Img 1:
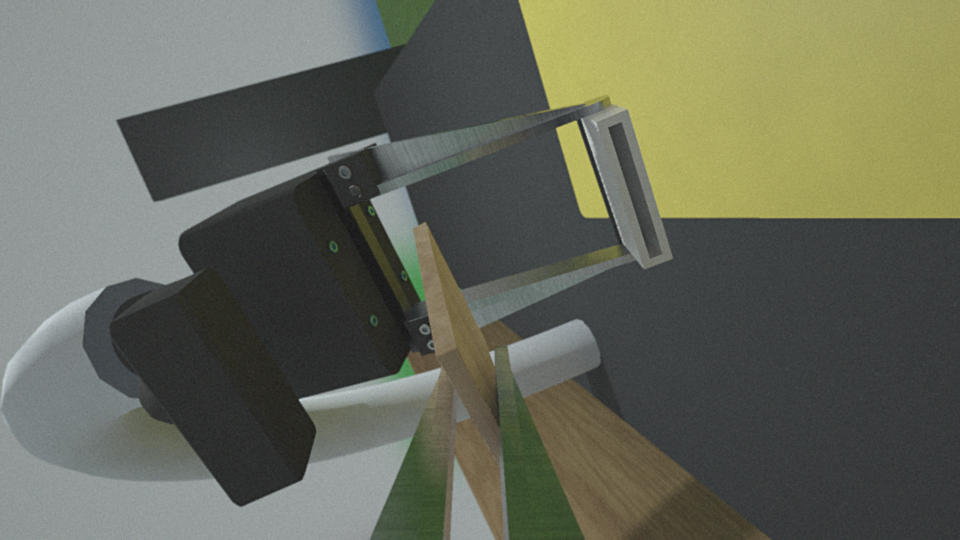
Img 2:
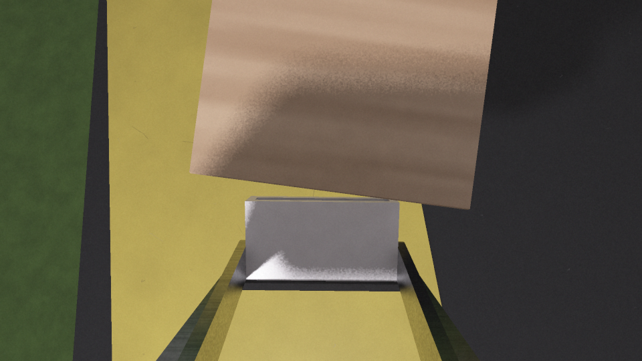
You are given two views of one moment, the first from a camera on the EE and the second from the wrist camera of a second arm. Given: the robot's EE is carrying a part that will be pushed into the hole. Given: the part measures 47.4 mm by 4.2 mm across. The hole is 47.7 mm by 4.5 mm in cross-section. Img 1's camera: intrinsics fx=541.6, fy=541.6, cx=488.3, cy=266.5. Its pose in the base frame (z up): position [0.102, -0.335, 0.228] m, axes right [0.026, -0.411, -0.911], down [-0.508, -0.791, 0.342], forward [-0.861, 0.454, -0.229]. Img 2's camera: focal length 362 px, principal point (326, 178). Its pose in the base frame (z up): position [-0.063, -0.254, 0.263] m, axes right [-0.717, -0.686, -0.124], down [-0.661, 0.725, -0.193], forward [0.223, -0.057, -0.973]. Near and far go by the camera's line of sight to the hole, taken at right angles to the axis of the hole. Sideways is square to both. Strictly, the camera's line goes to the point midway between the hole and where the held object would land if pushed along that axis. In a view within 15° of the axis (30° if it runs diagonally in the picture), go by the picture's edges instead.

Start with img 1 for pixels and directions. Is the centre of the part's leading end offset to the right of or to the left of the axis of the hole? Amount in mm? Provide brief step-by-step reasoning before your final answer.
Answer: Leading end at (451, 287), hole at (636, 193)
Gap along the axis ≈ 13.5 mm
Pushed straight in, it lands at (452, 271)
Its miss has a component of 199.6 px to the left
Scale that way ≈ 3.0 px/mm
Offset = 199.6 / 3.0 = 66.5 mm
Final answer: 66.5 mm left

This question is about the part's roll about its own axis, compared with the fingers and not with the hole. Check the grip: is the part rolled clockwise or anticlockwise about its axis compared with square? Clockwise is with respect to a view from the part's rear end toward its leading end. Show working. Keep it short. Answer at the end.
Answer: Across its leading end, its midline runs from (445, 290) to (457, 284)
Square in the fingers, that would run from (444, 288) to (457, 286)
So it's rolled about 22° anticlockwise
Final answer: Anticlockwise

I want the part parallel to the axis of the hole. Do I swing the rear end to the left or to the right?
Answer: Left

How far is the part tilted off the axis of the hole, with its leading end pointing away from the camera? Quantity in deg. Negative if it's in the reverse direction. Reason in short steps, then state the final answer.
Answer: Leading end at (451, 287)
50 mm back along its center line: (478, 382)
If it were straight, that would be at (443, 372)
The difference has a component of 22.8 px further from the camera
At about 3.76 px/mm, that's 22.8 / 3.76 = 6.1 mm
Its rear end leans asin(6.1 / 50) = 7° that way, so its leading end points nearer to the camera
Final answer: -7

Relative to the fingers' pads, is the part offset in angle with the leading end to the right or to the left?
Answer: Left

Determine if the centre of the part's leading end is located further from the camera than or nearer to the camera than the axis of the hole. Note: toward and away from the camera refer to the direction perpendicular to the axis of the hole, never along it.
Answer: Further

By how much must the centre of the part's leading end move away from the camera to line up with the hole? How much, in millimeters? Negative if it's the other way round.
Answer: -1.3

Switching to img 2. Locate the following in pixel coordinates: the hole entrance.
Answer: (322, 199)

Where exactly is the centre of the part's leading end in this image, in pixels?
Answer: (330, 191)

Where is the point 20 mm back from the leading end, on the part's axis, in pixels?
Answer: (345, 76)

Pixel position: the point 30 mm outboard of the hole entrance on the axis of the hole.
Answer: (323, 114)

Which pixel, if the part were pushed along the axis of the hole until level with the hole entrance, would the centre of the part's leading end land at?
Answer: (329, 266)
